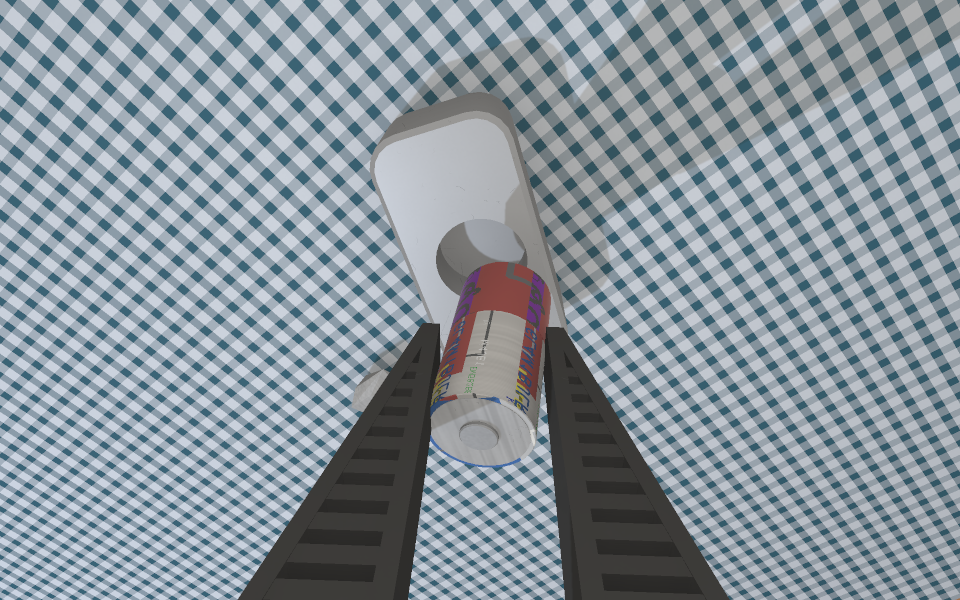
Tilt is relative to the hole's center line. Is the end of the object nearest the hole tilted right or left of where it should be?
right
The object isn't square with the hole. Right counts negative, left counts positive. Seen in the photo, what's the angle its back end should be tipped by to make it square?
-7°
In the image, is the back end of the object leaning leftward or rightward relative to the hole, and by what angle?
Leftward, 7°
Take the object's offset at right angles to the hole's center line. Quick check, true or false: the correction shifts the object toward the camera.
True
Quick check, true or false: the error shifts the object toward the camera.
False
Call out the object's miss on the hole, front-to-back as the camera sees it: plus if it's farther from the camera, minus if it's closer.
+6 mm
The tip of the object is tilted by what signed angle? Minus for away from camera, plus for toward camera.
+9°
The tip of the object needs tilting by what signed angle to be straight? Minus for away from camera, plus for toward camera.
-9°
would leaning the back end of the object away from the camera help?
no
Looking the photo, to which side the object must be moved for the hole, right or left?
Left
